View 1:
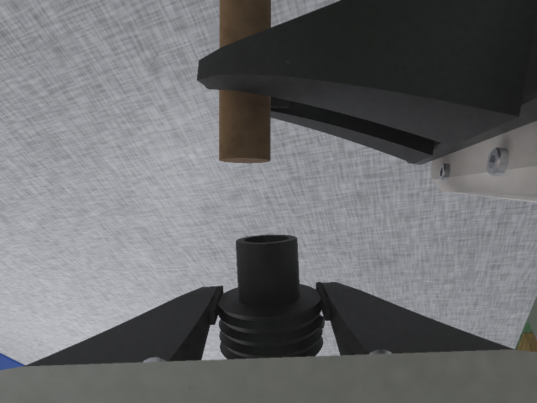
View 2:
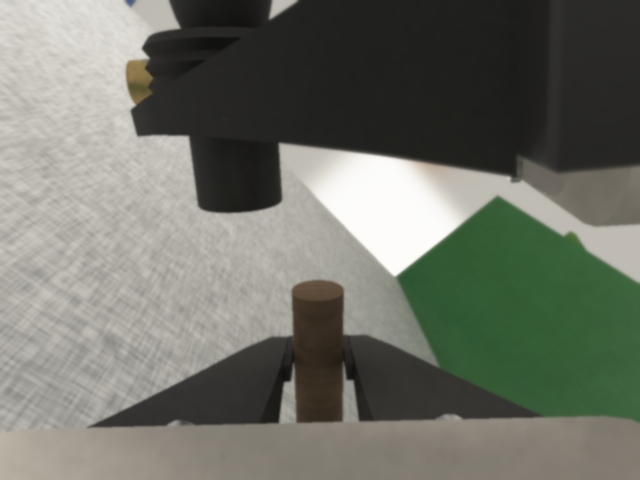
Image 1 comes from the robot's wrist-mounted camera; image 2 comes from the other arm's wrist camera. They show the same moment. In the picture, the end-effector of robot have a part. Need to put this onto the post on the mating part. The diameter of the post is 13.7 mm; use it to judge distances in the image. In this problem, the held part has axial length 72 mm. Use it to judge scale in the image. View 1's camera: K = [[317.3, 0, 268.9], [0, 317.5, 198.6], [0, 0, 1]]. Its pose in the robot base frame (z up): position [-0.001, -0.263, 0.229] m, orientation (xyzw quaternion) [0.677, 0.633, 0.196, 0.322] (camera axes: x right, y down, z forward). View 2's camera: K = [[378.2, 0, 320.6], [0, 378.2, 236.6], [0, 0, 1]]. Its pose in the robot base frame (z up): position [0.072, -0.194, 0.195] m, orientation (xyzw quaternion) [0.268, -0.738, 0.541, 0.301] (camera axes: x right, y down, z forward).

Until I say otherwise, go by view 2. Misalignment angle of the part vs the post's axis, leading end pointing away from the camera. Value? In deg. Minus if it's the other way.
3
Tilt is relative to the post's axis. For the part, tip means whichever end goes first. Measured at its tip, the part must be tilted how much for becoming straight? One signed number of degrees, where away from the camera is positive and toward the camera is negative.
-3°
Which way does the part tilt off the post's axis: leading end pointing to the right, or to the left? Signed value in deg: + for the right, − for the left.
1
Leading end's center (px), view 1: (266, 238)
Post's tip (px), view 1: (244, 160)
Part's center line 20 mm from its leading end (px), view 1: (269, 300)
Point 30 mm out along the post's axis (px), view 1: (244, 272)
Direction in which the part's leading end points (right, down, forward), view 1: [-0.05, -1.00, -0.02]
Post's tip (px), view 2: (317, 289)
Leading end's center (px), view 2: (241, 202)
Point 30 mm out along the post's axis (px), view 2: (316, 174)
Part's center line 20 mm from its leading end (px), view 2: (232, 116)
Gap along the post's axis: 23 mm
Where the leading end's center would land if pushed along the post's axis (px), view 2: (247, 292)
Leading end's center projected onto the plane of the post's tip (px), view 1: (266, 166)
